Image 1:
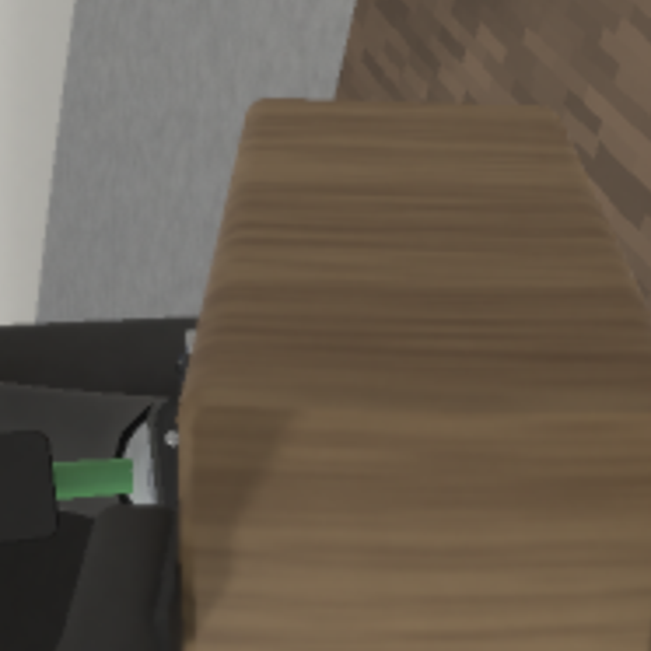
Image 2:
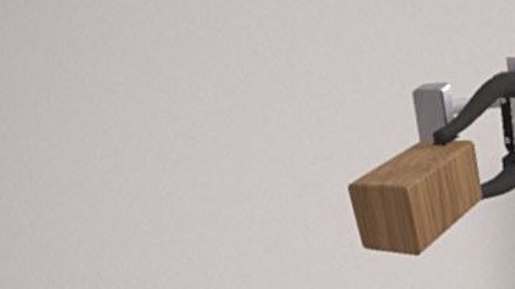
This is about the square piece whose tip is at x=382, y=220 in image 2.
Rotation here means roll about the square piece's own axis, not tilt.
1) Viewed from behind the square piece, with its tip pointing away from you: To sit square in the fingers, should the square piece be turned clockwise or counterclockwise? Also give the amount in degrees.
counterclockwise, 2°
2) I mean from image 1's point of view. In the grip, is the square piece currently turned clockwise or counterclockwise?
clockwise
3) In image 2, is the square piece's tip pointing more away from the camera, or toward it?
toward
